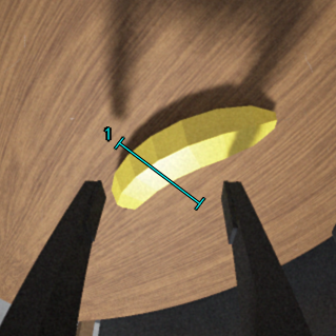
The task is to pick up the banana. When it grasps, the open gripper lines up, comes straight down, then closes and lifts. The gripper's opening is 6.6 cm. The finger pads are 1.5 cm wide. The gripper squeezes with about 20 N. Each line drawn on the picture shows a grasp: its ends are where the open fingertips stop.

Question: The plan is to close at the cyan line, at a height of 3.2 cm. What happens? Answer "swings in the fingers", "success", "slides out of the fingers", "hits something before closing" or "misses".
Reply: misses
